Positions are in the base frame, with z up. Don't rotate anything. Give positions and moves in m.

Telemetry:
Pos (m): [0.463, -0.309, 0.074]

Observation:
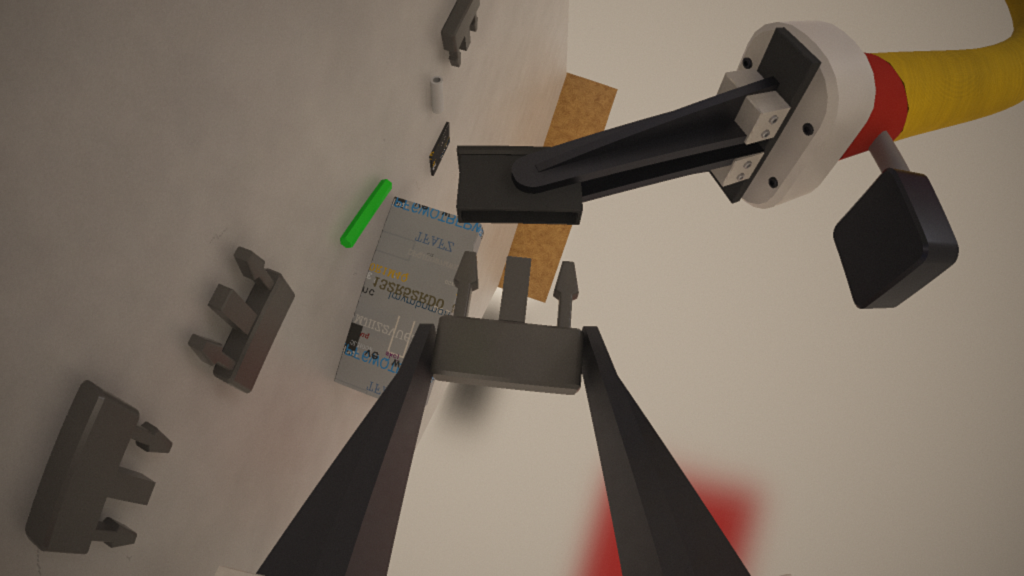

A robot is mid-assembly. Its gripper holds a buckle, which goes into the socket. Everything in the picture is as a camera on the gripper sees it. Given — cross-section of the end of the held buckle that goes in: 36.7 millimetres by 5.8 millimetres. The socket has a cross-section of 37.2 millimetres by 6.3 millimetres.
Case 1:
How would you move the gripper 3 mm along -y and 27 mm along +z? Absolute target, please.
[0.463, -0.312, 0.101]
